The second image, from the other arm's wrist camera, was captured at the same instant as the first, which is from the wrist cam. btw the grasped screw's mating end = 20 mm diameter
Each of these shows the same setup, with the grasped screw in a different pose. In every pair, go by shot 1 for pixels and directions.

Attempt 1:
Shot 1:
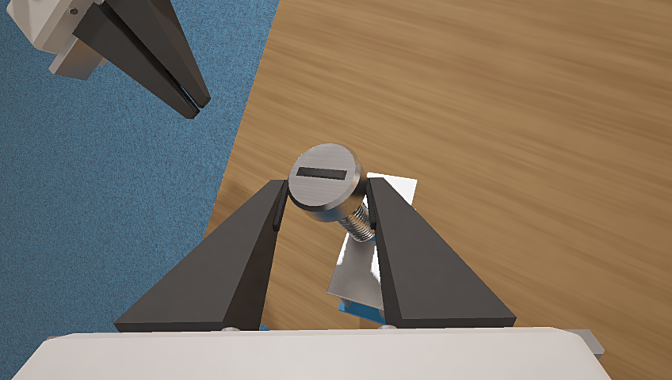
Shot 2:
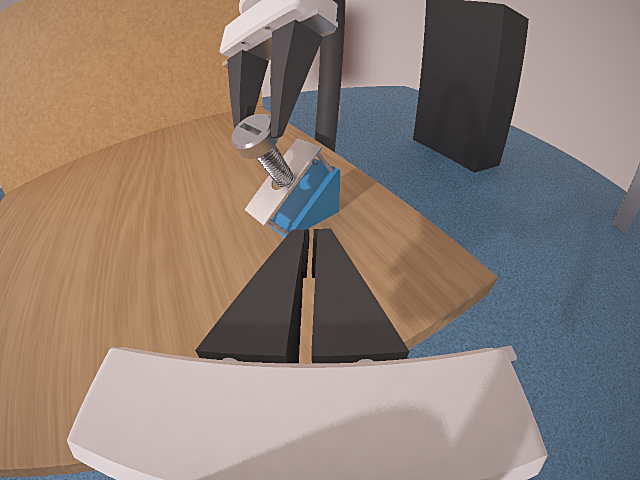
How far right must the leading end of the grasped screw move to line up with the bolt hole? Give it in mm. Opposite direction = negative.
9

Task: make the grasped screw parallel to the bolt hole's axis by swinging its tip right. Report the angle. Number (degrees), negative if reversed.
-10
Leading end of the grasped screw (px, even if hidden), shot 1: (363, 228)

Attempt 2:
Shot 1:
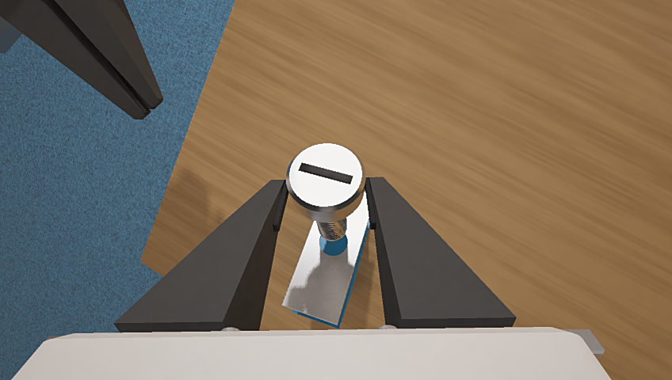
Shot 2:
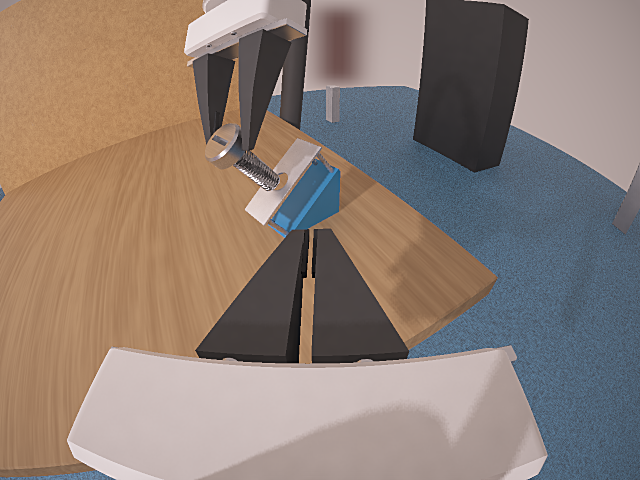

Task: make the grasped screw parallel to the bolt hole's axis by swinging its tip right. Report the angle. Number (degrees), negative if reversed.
0
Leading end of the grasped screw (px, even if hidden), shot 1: (332, 228)

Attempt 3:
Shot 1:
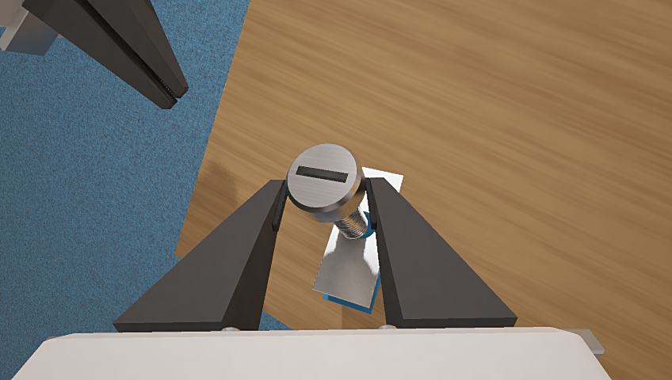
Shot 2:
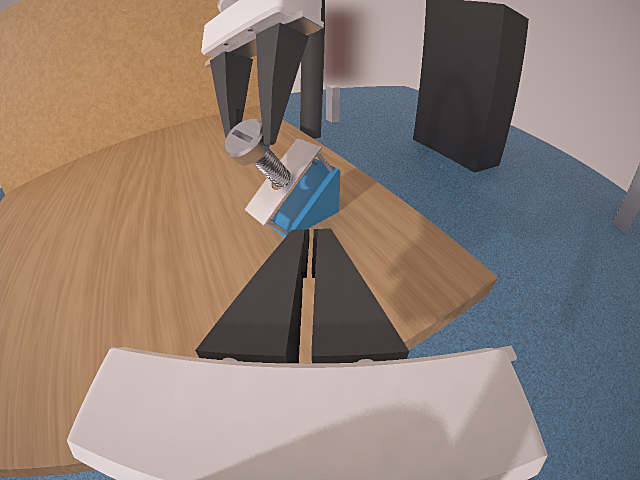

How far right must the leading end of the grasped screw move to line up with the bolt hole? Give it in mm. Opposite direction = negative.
5

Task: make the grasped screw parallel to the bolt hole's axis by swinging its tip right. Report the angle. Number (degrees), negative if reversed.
-8
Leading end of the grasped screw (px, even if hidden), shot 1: (353, 225)

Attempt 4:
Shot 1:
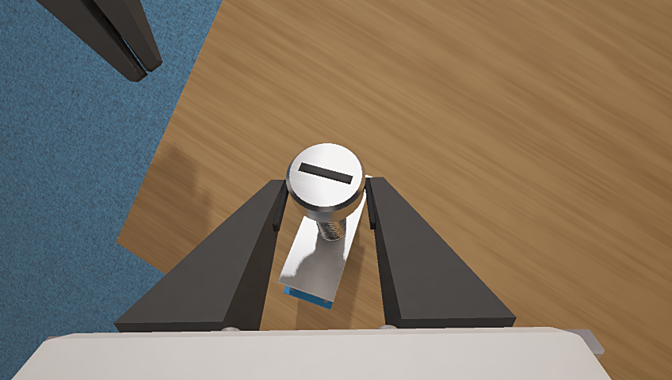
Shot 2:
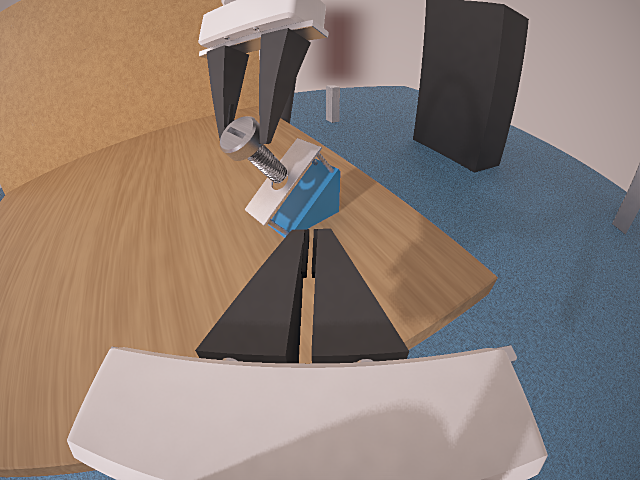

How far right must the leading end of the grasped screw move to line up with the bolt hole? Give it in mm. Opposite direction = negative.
-2

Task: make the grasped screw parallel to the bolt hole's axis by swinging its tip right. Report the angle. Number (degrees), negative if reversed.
-5
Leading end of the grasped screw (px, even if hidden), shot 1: (332, 227)

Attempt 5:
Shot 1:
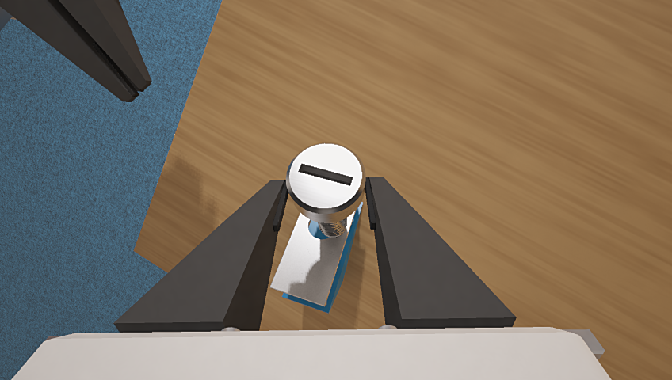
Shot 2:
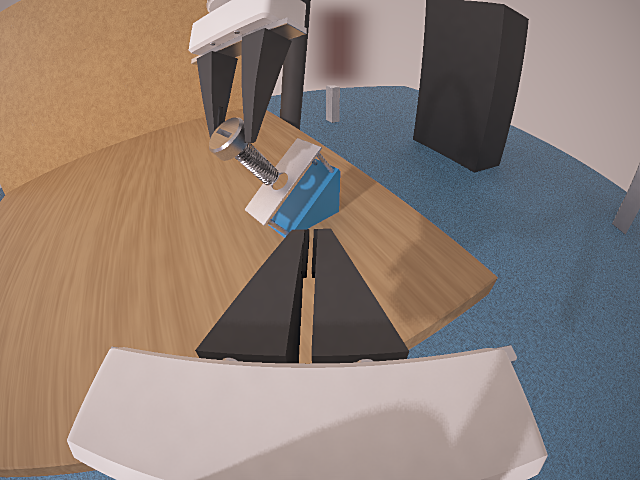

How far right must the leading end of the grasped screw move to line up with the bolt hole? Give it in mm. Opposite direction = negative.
-8

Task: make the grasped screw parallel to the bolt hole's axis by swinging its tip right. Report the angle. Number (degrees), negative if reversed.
-1
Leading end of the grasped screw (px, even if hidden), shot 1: (333, 224)
